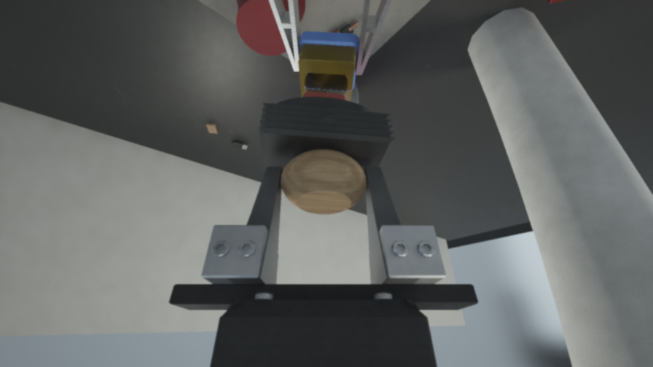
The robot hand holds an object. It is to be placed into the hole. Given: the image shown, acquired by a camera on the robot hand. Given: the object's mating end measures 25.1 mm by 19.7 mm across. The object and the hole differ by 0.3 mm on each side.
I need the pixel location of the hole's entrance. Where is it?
(326, 84)
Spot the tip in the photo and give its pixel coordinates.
(323, 103)
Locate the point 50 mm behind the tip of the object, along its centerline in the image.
(323, 176)
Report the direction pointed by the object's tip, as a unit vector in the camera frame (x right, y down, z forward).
[0.00, -0.84, 0.55]
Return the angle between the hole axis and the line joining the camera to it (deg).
41°
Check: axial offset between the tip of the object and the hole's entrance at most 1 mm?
no
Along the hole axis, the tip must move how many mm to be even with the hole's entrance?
14.8 mm
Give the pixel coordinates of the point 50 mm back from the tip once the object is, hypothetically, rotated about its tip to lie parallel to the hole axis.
(313, 180)
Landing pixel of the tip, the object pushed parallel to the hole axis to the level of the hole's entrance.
(325, 84)
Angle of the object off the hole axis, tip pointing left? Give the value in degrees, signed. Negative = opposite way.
5
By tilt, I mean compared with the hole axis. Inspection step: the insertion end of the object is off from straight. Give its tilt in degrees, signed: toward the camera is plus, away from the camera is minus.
-5°
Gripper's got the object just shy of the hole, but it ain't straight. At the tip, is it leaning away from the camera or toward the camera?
Away
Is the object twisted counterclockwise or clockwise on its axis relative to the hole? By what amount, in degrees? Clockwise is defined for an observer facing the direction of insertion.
clockwise, 6°
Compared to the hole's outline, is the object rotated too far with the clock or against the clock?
with
